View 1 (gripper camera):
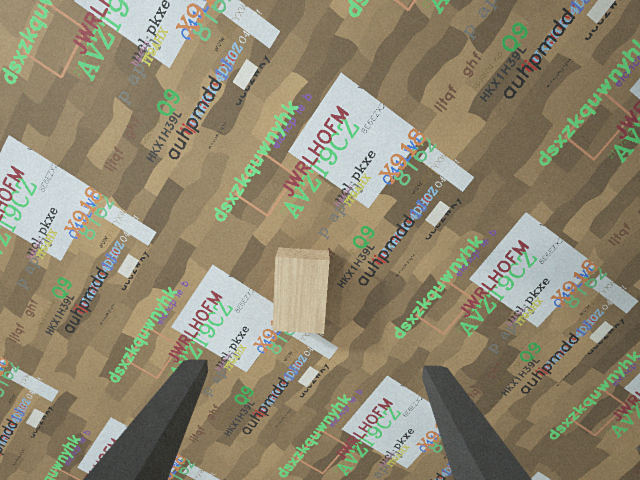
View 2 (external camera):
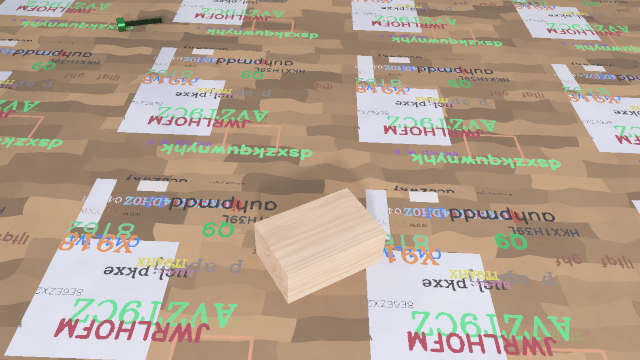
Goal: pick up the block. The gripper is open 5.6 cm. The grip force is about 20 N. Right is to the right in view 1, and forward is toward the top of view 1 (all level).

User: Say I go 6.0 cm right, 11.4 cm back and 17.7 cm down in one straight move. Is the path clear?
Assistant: Yes
